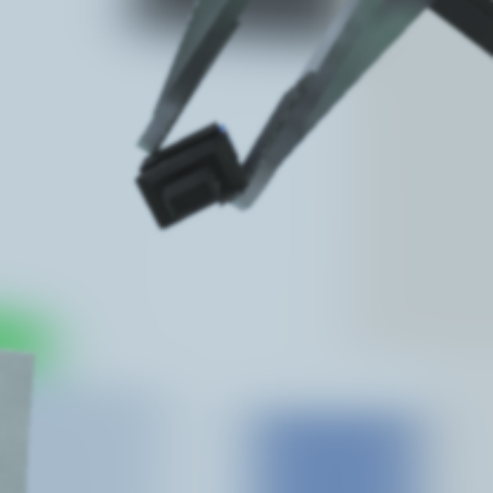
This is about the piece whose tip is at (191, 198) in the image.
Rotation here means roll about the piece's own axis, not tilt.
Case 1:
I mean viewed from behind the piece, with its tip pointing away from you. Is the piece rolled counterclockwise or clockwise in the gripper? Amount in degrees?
counterclockwise, 31 degrees

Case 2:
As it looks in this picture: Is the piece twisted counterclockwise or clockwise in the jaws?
clockwise
